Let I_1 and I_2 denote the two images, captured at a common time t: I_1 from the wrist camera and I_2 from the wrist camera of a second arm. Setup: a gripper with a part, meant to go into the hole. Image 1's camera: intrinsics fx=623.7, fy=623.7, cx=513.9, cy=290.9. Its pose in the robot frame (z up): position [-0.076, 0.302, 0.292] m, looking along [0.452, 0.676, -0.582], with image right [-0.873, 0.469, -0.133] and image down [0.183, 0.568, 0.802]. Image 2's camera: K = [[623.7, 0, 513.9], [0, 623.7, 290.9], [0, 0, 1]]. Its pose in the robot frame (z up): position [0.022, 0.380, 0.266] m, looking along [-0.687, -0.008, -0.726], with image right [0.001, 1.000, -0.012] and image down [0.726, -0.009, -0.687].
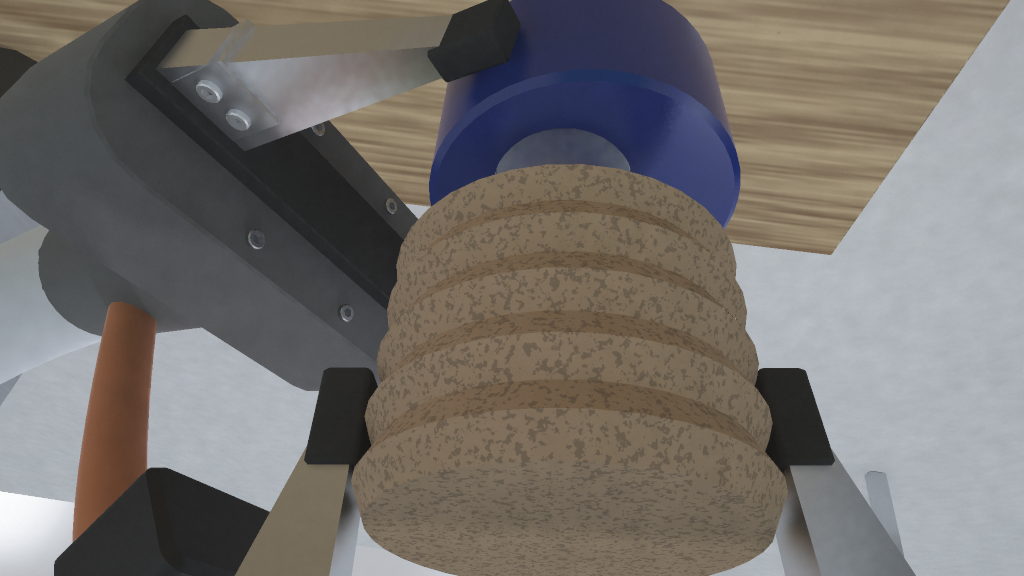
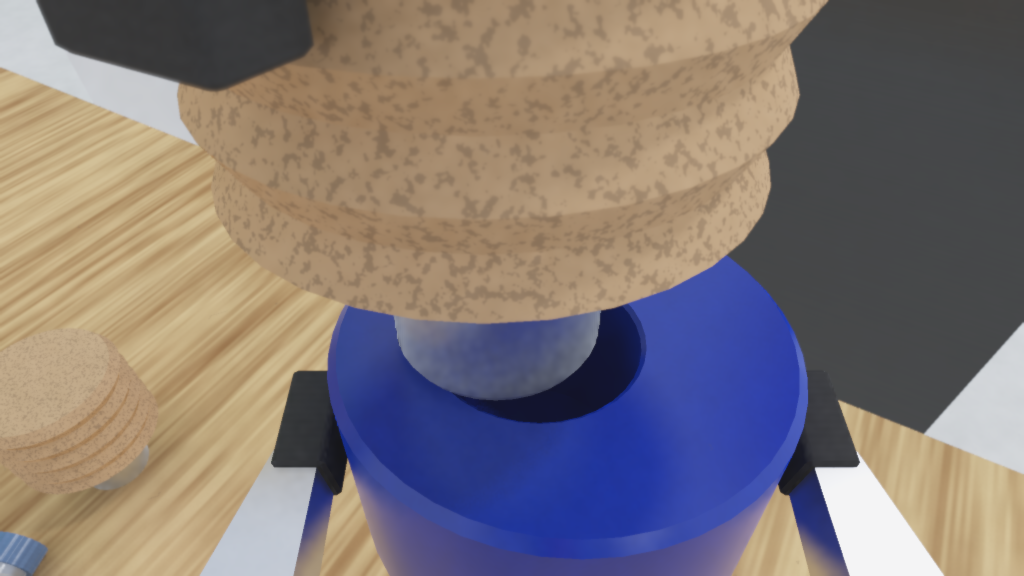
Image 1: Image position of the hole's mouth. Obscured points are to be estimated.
(566, 200)
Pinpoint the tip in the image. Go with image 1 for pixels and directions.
(562, 181)
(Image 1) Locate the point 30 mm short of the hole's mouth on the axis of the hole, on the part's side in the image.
(567, 321)
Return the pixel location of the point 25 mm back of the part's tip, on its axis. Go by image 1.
(562, 280)
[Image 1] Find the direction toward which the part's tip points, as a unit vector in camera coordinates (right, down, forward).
[0.04, -0.79, 0.61]
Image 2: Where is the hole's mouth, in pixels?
(536, 334)
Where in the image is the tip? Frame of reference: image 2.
(497, 325)
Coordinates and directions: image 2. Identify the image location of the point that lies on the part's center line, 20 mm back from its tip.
(494, 200)
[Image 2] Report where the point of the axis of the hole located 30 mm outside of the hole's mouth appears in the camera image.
(543, 126)
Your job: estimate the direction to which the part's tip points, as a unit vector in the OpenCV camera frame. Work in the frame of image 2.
[0.00, 0.75, 0.66]
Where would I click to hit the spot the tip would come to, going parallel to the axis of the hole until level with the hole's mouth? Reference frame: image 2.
(497, 326)
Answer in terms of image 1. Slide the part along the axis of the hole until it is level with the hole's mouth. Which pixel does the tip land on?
(562, 180)
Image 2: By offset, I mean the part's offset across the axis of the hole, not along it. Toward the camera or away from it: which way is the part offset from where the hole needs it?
Away
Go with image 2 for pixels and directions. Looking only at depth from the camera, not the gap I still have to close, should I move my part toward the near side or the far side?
Toward the near side.
